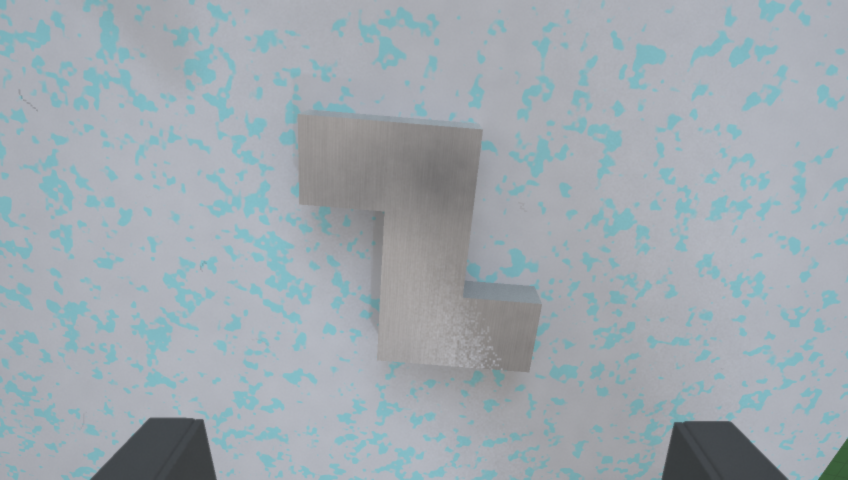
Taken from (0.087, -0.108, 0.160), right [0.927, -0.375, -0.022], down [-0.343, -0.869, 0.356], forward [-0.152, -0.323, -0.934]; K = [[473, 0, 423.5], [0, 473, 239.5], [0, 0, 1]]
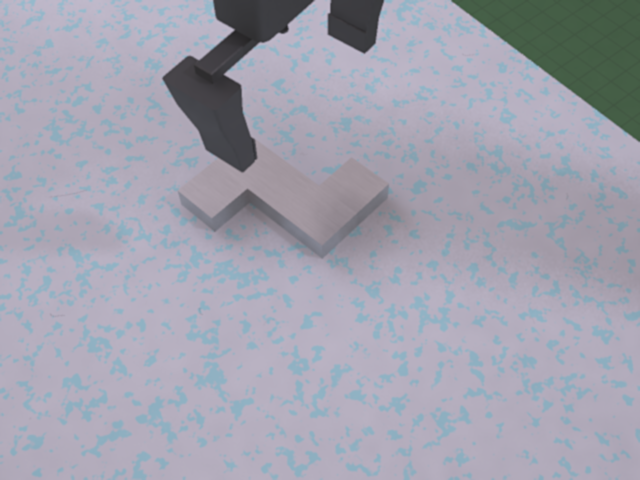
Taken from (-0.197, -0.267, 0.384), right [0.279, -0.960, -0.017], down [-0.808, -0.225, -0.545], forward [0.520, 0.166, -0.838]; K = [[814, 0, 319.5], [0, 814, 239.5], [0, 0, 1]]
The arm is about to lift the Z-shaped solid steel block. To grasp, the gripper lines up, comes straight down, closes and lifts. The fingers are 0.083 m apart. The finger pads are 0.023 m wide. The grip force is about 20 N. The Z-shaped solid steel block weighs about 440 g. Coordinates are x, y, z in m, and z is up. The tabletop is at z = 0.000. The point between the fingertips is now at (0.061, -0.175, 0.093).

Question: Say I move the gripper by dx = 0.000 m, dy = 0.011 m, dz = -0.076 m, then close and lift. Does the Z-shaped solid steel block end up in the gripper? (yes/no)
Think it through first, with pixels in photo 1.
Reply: Open fingertips: (297, 258) and (549, 257)
Their height above the table: 0.017 m
Way in: clear.
Between the pads: nothing. They close 0.003 m short of it.
Answer: no

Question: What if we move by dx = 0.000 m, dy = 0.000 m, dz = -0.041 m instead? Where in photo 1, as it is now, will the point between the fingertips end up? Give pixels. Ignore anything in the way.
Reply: (435, 345)

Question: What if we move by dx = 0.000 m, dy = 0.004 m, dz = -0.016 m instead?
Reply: (428, 395)
